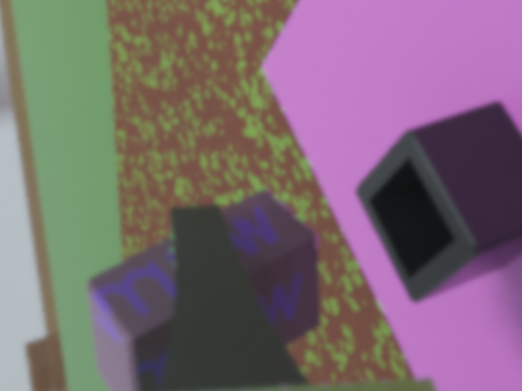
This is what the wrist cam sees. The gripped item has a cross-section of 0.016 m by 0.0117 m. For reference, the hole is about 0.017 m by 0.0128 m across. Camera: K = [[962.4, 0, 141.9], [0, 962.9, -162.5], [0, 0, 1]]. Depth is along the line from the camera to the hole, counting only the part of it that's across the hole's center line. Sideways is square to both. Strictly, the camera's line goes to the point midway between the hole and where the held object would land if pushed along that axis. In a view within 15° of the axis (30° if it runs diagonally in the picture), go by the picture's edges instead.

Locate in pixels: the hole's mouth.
(409,218)

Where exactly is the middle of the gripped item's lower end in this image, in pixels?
(294,254)

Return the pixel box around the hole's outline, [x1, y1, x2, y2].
[367, 156, 456, 279]

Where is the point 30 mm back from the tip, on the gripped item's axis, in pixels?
(113,356)

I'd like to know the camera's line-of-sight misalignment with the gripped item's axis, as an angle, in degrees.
64 degrees

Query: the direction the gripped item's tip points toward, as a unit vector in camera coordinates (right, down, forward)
[0.85, -0.24, 0.46]

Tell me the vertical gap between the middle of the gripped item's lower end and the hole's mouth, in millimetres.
19.7 mm

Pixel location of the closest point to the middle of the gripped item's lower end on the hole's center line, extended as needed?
(297,260)

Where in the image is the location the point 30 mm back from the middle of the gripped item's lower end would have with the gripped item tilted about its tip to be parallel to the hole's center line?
(100,325)

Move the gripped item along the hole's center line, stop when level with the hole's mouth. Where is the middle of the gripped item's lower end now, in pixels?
(405,213)

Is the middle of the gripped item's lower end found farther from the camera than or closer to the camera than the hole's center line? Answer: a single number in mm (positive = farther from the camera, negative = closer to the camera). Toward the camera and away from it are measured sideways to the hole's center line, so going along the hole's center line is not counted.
+0.3

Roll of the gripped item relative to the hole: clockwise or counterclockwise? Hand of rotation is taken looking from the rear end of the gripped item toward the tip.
Counterclockwise

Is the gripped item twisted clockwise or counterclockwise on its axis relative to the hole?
Counterclockwise

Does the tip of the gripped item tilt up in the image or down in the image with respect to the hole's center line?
Up
